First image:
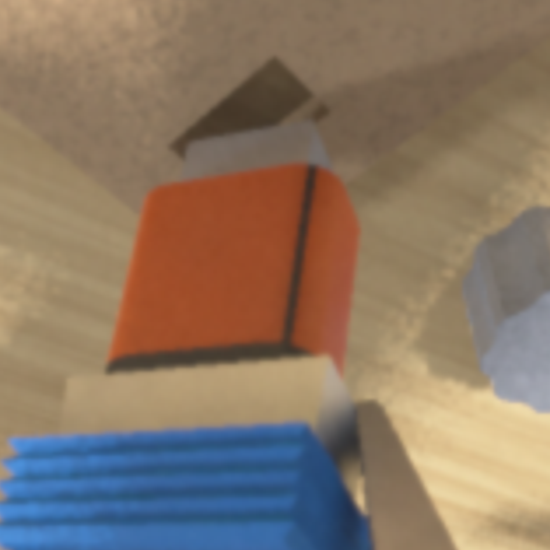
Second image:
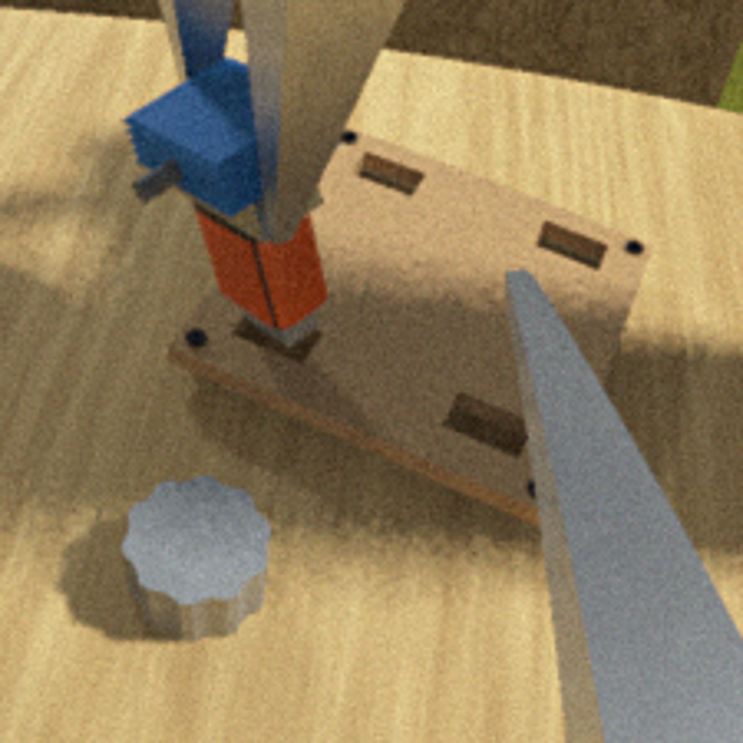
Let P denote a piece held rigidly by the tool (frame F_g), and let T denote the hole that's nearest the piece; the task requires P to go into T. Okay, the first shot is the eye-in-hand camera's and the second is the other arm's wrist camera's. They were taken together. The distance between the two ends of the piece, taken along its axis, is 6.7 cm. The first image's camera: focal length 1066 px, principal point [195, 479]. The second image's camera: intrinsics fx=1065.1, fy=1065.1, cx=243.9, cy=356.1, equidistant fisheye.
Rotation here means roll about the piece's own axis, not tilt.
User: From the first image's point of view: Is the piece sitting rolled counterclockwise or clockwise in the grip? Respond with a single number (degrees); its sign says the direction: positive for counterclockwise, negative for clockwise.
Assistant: 15
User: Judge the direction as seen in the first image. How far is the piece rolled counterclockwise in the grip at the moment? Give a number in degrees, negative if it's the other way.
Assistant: 15
